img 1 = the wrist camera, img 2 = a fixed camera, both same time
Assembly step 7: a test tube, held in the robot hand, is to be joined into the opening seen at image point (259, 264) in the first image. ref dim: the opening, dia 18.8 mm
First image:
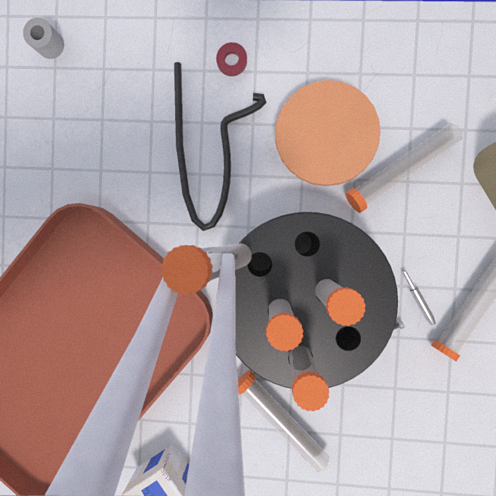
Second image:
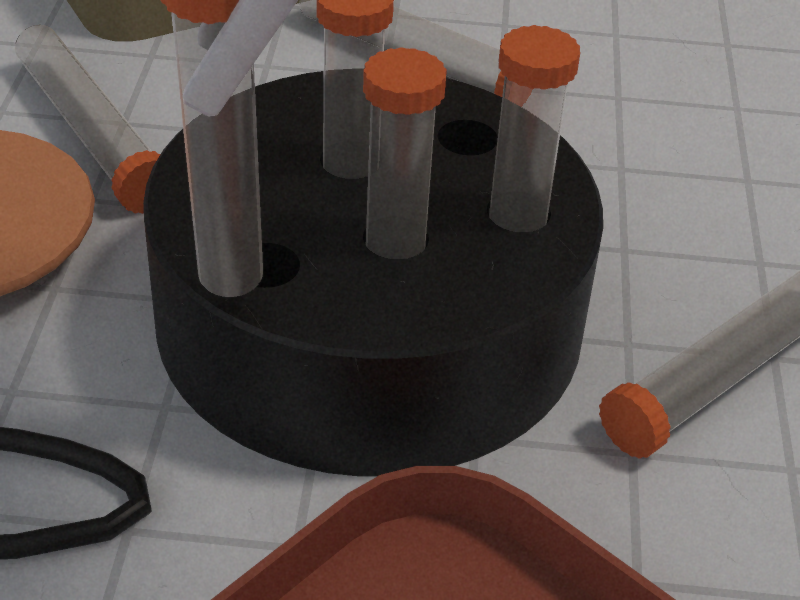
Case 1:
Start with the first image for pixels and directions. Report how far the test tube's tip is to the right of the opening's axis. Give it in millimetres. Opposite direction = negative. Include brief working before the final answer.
Tip at (240, 255), opening at (259, 264)
Gap along the axis ≈ 8.4 mm
Pushed straight in, it lands at (241, 254)
Its miss has a component of 18.6 px to the left
Scale that way ≈ 1.33 px/mm
Offset = 18.6 / 1.33 = 14.0 mm
So: -14.0
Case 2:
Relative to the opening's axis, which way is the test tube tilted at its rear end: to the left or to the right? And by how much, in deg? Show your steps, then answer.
Tip at (240, 255)
50 mm back along its center line: (219, 260)
If it were straight, that would be at (233, 259)
The difference has a component of 13.9 px to the left
At about 1.73 px/mm, that's 13.9 / 1.73 = 8.0 mm
Its rear end leans asin(8.0 / 50) = 9° that way, so its tip points to the right
So: left, 9°
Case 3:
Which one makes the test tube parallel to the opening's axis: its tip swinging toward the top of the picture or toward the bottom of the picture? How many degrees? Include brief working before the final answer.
Tip at (240, 255)
50 mm back along its center line: (219, 260)
If it were straight, that would be at (233, 259)
The difference has a component of 1.2 px toward the bottom of the picture
At about 1.74 px/mm, that's 1.2 / 1.74 = 0.7 mm
Its rear end leans asin(0.7 / 50) = 1° that way, so its tip points toward the top of the picture
So: down, 1°
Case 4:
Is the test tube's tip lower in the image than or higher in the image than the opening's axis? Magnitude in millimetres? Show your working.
Tip at (240, 255), opening at (259, 264)
Gap along the axis ≈ 8.4 mm
Pushed straight in, it lands at (241, 254)
Its miss has a component of 9.9 px toward the top of the picture
Scale that way ≈ 1.33 px/mm
Offset = 9.9 / 1.33 = 7.4 mm
So: higher, 7.4 mm
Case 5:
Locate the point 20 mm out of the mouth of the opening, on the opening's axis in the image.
(259, 266)
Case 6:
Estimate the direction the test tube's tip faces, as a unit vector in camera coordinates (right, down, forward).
[0.21, -0.04, 0.98]
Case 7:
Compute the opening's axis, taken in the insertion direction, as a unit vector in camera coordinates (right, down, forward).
[0.05, -0.03, 1.00]
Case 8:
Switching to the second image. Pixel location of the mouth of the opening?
(265, 264)
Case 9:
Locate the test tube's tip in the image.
(230, 274)
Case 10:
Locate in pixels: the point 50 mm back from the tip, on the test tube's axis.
(221, 140)
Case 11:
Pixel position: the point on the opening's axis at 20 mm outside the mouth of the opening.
(264, 208)
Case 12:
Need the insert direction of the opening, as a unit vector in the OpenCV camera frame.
[-0.04, 0.74, 0.68]
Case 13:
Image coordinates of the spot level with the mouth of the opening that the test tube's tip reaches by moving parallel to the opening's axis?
(232, 297)
